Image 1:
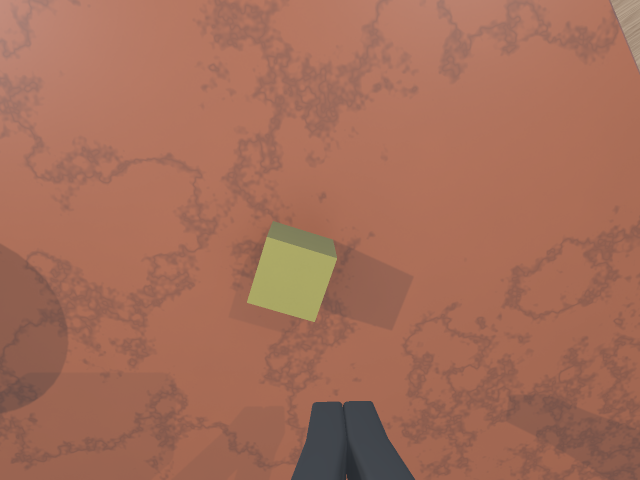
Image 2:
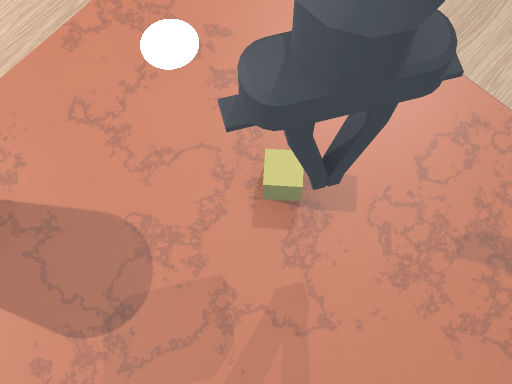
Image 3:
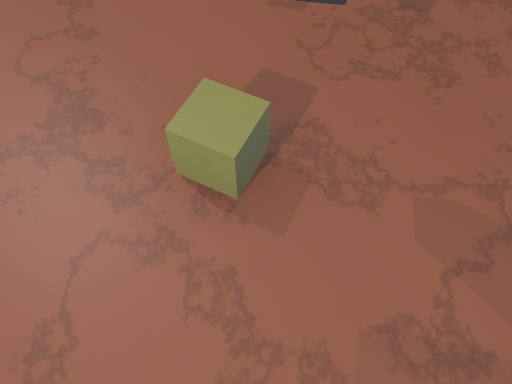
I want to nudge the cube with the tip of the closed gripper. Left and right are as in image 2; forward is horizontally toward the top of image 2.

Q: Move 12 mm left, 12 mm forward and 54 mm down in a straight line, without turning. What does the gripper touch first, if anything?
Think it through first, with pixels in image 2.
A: Path of the gripper's tip: [323, 176] to [301, 189]
Height above the table: 76 mm to 22 mm
After 49 mm, a finger hits the cube at [303, 177].
Answer: The cube
